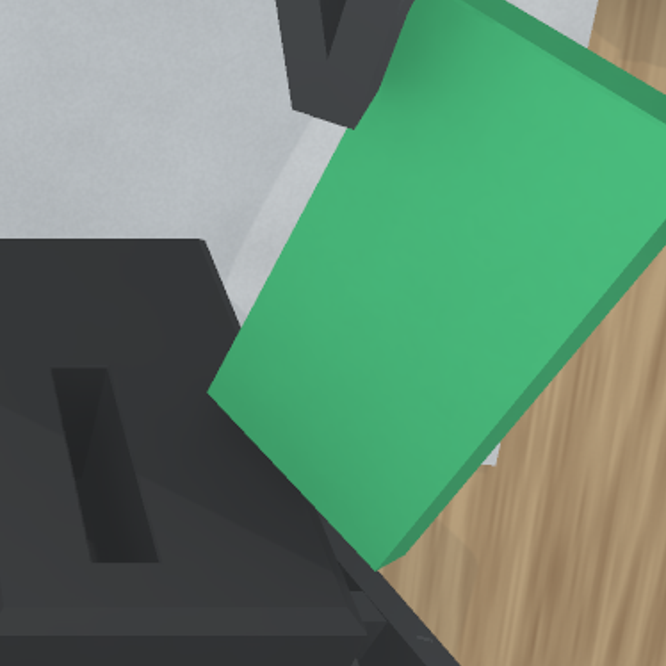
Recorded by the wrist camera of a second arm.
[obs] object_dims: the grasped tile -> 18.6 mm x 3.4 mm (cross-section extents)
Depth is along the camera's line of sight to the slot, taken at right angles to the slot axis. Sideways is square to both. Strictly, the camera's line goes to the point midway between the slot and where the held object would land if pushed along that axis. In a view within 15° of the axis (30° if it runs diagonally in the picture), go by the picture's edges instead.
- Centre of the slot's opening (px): (100, 455)
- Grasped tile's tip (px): (299, 470)
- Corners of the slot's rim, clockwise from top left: (51, 366), (107, 366), (159, 560), (92, 560)
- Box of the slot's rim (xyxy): [51, 366, 159, 560]
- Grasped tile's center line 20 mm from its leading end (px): (412, 300)
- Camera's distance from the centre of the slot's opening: 9.7 cm
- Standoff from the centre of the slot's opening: 1 mm
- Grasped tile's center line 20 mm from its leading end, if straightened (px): (375, 289)
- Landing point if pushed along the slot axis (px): (295, 479)
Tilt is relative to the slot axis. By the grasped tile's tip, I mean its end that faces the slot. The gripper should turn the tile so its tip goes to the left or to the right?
So the tip goes to the right.
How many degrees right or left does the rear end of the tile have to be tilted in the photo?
7° left.
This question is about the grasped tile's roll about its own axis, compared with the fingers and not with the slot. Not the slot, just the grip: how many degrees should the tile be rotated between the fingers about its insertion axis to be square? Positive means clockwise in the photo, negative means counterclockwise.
-26°
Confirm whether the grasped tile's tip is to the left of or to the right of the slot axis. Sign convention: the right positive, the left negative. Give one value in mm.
15
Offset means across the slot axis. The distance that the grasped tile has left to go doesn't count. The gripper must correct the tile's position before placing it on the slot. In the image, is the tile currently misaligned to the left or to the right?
To the right
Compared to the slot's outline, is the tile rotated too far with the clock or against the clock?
against
